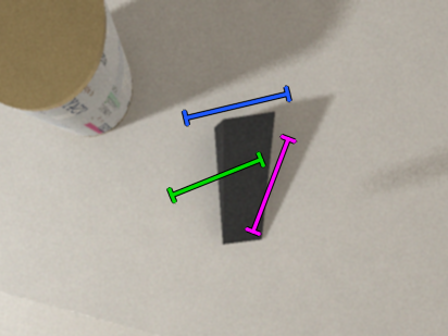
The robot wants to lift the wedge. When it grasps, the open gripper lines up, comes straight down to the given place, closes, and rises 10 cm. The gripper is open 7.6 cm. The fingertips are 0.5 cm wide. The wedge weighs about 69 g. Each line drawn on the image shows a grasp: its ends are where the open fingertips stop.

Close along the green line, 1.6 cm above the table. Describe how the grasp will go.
A finger hits the wedge on the way in.
